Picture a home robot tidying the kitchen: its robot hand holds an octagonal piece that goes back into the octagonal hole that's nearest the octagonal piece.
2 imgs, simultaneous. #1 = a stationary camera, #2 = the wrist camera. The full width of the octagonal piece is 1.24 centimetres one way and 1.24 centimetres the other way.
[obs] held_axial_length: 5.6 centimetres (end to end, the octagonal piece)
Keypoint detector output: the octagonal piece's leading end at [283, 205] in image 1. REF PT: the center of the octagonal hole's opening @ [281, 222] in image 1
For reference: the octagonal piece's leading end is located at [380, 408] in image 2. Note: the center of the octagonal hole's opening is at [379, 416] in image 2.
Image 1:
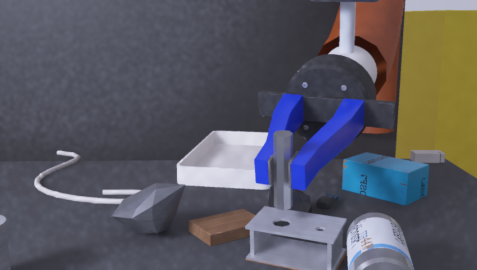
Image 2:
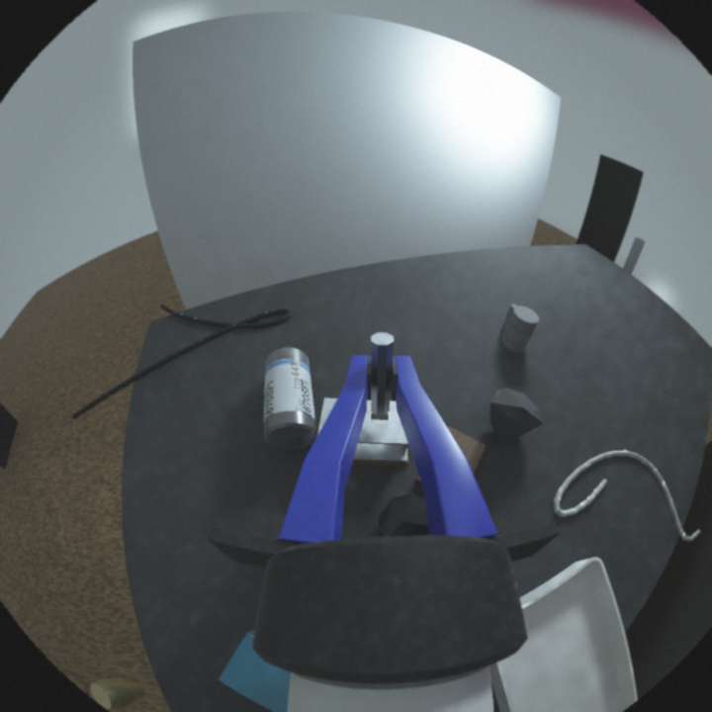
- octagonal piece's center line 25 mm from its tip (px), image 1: [283, 174]
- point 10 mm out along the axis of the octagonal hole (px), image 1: [281, 209]
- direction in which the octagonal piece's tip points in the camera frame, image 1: [0.03, 0.93, 0.37]
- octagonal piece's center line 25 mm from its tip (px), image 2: [381, 381]
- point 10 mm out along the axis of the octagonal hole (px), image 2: [380, 408]
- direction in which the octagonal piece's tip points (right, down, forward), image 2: [0.01, 0.82, 0.57]
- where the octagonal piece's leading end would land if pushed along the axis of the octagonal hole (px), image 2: [379, 419]
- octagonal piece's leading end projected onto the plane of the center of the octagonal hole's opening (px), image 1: [283, 221]

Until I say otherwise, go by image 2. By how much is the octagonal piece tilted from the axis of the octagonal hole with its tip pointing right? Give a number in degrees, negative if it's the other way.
2

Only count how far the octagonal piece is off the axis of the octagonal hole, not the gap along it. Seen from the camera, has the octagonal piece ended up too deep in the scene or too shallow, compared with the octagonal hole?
Too shallow

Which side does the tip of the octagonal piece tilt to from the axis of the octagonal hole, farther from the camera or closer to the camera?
closer

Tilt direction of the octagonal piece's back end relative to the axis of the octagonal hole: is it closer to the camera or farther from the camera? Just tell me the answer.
farther

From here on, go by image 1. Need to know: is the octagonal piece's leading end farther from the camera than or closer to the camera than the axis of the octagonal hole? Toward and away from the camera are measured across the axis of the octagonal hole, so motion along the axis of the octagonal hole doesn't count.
farther
